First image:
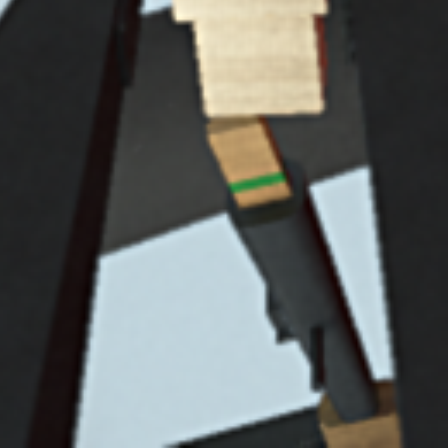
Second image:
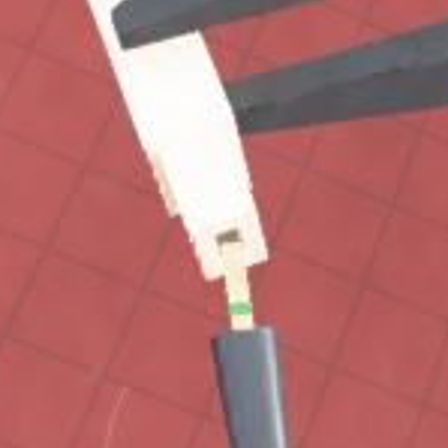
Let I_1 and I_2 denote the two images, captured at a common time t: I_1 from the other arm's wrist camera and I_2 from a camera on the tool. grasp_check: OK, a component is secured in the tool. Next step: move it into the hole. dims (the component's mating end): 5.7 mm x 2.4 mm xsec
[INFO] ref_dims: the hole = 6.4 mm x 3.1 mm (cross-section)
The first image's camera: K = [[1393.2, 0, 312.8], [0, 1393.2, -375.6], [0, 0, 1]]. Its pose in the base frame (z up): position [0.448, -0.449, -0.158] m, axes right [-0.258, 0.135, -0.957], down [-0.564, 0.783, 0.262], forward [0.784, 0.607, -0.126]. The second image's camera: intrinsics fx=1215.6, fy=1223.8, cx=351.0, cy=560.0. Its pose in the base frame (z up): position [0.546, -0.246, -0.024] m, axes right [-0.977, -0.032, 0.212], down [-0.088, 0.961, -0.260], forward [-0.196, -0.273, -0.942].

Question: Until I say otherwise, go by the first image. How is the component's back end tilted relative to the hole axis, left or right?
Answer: Right
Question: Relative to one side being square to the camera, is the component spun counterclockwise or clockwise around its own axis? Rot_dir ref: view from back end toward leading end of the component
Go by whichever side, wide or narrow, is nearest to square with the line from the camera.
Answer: Counterclockwise
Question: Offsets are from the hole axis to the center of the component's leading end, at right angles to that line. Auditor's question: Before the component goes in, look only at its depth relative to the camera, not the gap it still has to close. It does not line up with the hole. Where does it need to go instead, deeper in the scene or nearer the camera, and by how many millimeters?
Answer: Nearer the camera, 1 mm
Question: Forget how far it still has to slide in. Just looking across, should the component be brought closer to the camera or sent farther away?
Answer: closer
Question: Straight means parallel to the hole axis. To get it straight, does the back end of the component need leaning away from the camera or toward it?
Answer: Toward the camera
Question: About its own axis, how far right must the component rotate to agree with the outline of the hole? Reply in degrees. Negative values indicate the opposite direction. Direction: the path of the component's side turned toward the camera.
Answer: -3
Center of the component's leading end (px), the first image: (234, 121)
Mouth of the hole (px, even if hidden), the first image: (268, 91)
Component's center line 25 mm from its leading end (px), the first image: (302, 275)
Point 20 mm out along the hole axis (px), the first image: (287, 253)
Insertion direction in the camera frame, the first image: [-0.09, -0.96, -0.27]
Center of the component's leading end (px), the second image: (232, 252)
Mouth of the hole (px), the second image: (230, 246)
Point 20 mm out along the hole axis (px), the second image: (283, 383)
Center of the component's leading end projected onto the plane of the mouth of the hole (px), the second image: (223, 228)
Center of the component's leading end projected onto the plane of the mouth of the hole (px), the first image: (230, 92)
